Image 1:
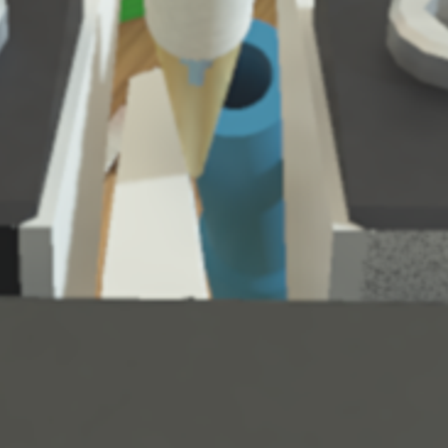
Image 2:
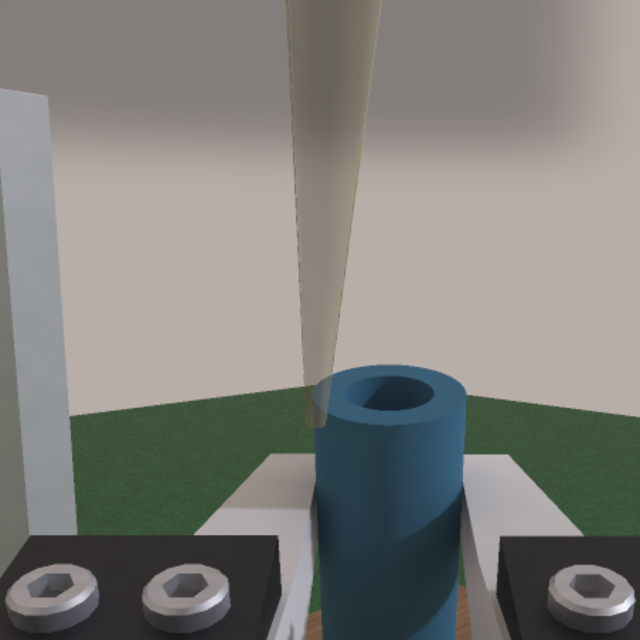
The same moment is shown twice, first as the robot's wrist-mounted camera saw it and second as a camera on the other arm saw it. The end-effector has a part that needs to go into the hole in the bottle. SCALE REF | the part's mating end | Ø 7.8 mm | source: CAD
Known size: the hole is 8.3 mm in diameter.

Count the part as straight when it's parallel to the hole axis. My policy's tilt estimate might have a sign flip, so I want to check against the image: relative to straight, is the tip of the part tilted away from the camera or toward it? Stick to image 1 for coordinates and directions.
The tip is tilted away from the camera.
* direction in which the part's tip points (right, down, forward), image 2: [-0.09, 0.83, 0.54]
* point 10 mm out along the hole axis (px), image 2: x=389, y=287
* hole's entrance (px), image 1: x=235, y=75
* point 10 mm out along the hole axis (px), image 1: x=229, y=34
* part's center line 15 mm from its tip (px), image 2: x=323, y=244
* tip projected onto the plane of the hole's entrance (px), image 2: x=316, y=444
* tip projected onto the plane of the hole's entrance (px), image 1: x=196, y=176
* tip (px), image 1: x=194, y=170
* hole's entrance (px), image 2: x=389, y=392

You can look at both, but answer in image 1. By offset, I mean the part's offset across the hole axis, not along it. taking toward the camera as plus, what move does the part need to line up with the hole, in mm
-11 mm

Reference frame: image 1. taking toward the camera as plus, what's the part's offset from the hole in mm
+11 mm

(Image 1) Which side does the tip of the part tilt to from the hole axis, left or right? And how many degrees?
4.4 degrees left

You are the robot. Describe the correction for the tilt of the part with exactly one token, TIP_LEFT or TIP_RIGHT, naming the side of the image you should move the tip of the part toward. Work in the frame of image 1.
TIP_RIGHT
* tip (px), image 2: x=315, y=423
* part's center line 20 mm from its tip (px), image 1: x=196, y=110

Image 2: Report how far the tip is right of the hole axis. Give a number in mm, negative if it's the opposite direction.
-6

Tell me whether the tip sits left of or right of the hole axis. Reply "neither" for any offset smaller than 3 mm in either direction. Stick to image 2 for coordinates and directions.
left
